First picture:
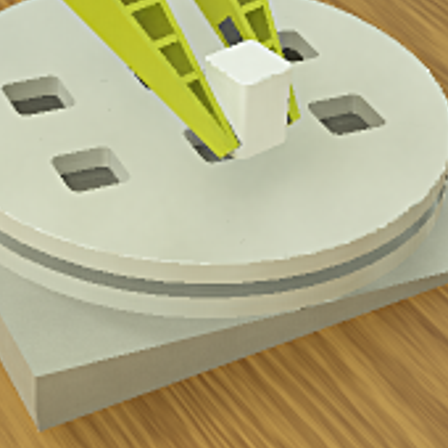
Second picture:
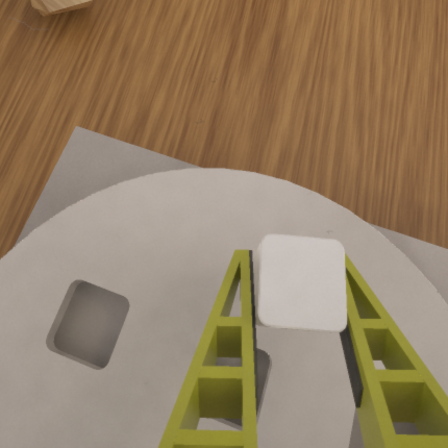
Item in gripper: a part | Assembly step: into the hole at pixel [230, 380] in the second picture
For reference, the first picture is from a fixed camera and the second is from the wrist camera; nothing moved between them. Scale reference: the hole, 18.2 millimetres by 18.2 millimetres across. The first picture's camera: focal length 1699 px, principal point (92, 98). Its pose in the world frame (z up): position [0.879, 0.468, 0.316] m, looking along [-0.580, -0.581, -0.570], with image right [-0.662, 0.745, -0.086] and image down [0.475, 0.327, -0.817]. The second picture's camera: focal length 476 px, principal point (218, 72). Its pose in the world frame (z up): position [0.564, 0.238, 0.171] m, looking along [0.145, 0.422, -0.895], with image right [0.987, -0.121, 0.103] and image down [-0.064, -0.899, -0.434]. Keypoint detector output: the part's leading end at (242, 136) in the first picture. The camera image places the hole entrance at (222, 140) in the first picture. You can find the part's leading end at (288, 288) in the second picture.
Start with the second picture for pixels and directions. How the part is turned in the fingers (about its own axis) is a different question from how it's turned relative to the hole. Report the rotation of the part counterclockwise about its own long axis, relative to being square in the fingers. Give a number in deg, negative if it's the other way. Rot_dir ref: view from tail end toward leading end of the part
-4
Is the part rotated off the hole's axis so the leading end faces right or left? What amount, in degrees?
0°
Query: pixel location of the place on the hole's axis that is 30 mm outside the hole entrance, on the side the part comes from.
(232, 395)
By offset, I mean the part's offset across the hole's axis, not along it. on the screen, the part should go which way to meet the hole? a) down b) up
a
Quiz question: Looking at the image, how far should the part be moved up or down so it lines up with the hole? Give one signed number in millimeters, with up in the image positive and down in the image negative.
-20.3 mm
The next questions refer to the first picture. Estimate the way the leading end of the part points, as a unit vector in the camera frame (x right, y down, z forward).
[-0.02, 0.84, 0.54]
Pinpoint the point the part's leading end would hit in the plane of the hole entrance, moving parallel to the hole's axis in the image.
(238, 191)
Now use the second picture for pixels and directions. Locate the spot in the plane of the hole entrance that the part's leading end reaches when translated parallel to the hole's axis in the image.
(280, 293)
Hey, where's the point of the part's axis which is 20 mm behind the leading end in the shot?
(300, 282)
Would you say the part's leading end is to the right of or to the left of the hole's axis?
right
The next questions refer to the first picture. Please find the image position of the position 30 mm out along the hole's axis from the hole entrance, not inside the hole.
(229, 49)
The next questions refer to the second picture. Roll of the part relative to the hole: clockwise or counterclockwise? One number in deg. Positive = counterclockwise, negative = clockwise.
14
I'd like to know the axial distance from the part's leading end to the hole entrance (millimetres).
17.7 mm
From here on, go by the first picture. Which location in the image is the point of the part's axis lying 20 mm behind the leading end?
(247, 72)
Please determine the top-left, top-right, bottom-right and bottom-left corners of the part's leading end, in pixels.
(197, 132), (246, 112), (288, 141), (239, 162)
